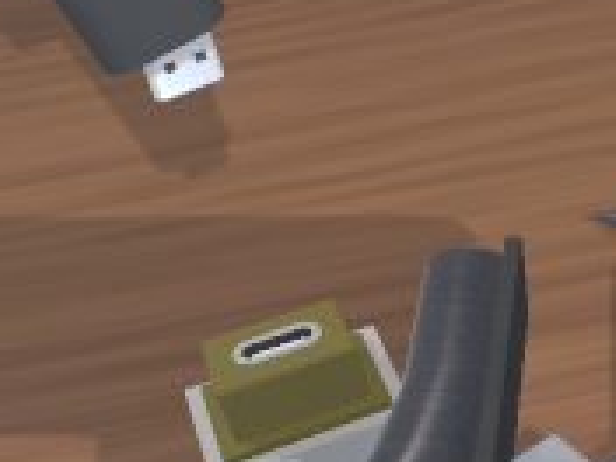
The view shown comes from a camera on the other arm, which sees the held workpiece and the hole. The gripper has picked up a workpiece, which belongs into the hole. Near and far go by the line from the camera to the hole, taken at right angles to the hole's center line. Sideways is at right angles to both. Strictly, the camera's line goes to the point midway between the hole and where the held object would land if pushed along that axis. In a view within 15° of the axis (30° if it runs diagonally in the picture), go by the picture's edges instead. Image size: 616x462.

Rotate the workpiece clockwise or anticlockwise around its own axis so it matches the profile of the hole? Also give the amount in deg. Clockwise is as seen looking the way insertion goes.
19 degrees clockwise
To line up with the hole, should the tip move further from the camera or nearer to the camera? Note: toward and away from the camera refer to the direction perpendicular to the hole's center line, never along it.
Nearer
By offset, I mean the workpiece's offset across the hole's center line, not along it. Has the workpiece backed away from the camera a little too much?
Yes
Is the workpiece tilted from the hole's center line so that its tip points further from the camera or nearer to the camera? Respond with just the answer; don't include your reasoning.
Nearer
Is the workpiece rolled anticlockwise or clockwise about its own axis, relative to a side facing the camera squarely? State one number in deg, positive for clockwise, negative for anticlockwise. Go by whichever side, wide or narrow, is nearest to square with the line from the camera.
-20
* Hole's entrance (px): (277, 342)
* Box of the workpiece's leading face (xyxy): [155, 74, 225, 102]
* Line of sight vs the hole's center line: 53 degrees
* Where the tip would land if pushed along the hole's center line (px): (261, 290)
